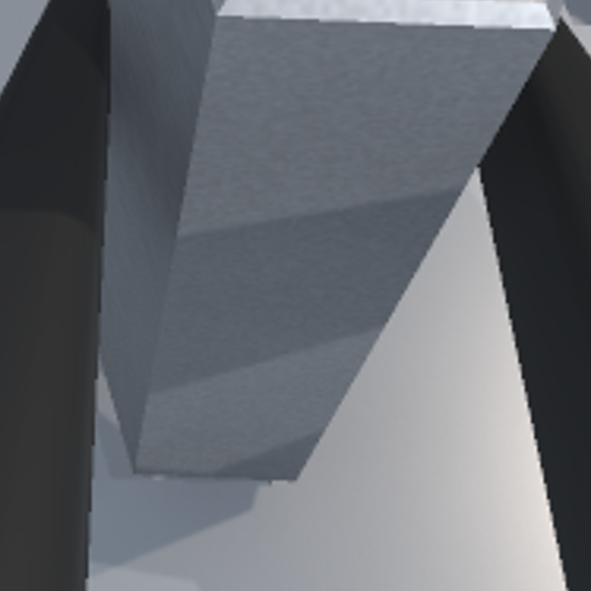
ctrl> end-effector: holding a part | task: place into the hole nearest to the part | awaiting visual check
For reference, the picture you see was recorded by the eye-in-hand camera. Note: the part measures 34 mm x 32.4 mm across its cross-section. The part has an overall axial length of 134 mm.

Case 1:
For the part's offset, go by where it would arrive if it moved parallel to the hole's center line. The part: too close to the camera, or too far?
Too close

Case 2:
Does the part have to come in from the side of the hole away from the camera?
No

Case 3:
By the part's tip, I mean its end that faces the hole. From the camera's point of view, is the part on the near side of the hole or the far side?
The near side.

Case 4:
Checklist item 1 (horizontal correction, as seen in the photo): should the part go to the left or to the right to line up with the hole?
Left
